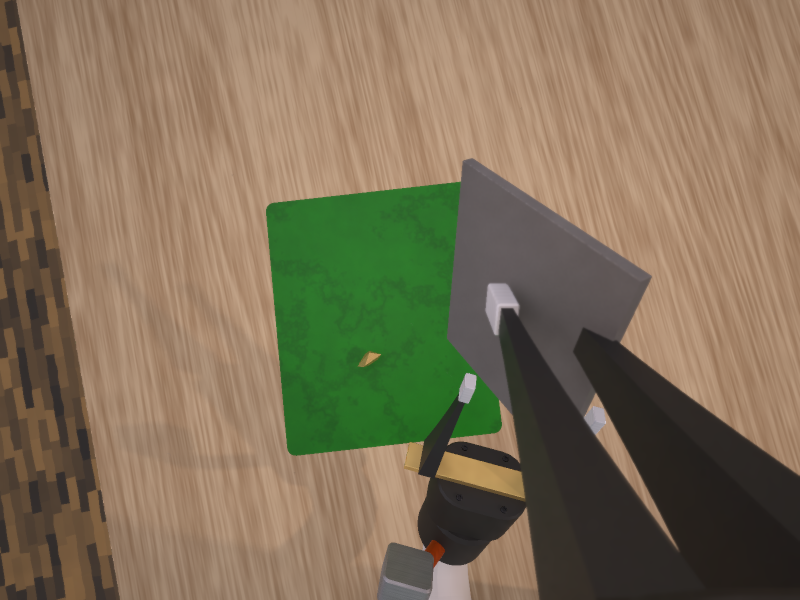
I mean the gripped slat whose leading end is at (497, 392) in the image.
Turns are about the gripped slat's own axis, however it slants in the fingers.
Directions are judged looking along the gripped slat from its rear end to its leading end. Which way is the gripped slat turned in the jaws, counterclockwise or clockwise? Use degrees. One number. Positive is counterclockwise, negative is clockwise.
+29
